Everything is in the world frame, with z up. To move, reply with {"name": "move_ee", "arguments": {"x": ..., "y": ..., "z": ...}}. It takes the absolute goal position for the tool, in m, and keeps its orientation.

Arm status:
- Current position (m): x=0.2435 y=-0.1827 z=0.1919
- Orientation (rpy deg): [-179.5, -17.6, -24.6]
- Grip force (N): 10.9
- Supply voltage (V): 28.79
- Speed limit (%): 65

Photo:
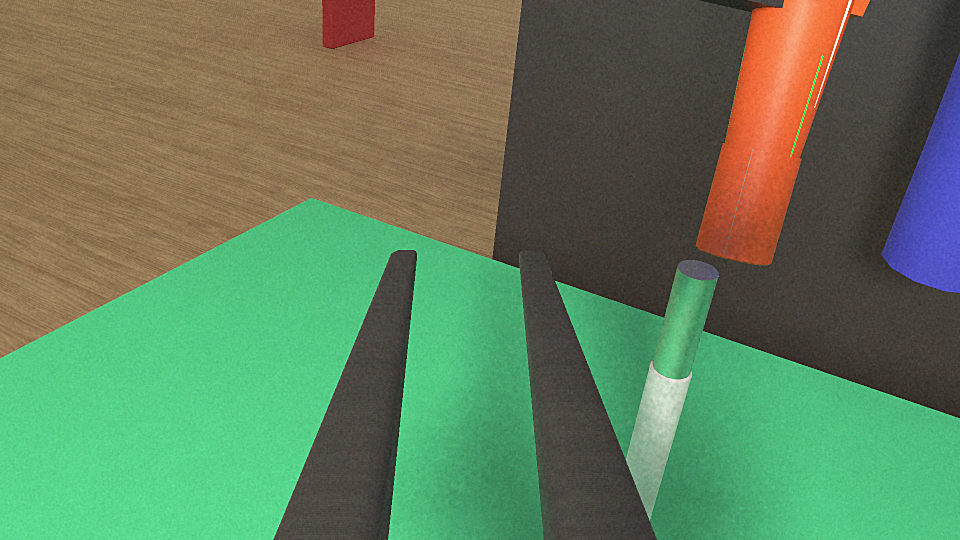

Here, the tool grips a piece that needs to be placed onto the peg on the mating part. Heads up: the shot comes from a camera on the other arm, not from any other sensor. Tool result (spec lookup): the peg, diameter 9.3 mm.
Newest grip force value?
10.9 N

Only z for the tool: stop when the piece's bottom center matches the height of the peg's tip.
{"name": "move_ee", "arguments": {"x": 0.2435, "y": -0.1827, "z": 0.1748}}

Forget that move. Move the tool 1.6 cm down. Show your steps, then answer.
Now at x=0.2435 y=-0.1827 z=0.1919
Move by x=0.0000 y=0.0000 z=-0.0160
x: 0.2435 + 0.0000 = 0.2435
y: -0.1827 + 0.0000 = -0.1827
z: 0.1919 - 0.0160 = 0.1759
Answer: {"name": "move_ee", "arguments": {"x": 0.2435, "y": -0.1827, "z": 0.1759}}
